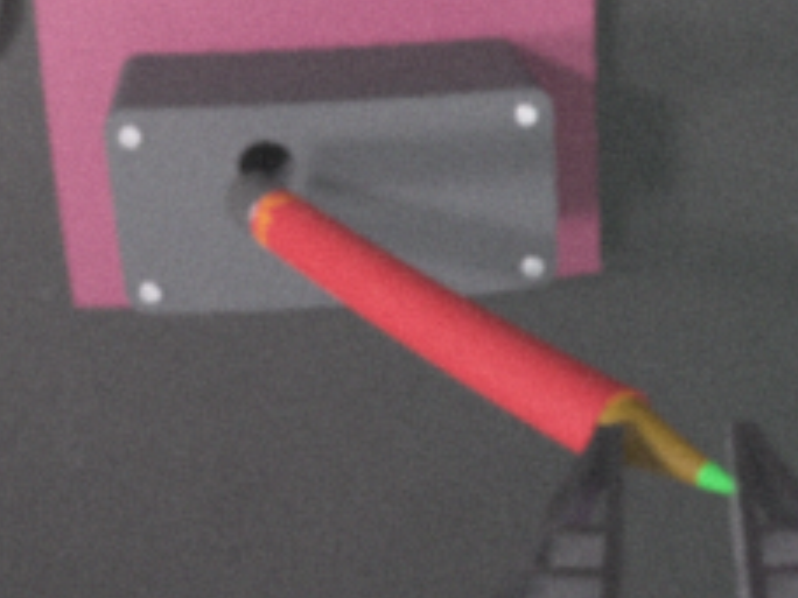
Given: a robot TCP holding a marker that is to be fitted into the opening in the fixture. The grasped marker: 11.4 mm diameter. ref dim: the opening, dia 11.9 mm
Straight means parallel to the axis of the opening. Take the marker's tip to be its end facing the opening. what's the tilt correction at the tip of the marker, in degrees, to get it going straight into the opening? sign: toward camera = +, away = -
+3.3°

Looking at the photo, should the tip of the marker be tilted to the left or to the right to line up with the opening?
To the right.

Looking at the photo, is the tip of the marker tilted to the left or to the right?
To the left.

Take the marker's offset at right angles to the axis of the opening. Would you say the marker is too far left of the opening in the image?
Yes

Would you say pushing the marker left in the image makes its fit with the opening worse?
Yes
